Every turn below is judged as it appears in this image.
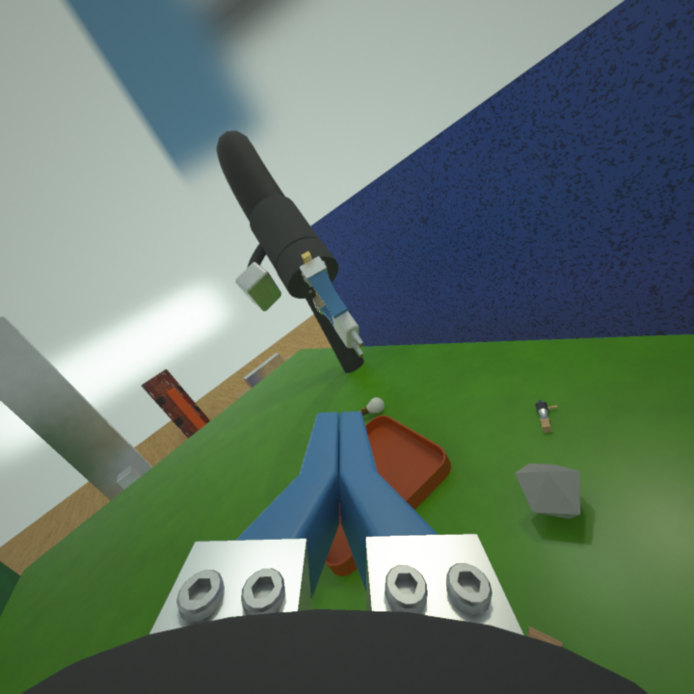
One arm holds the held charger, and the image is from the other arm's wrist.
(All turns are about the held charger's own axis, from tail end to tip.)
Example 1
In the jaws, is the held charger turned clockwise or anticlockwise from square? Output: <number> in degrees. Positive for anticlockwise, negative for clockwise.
-7
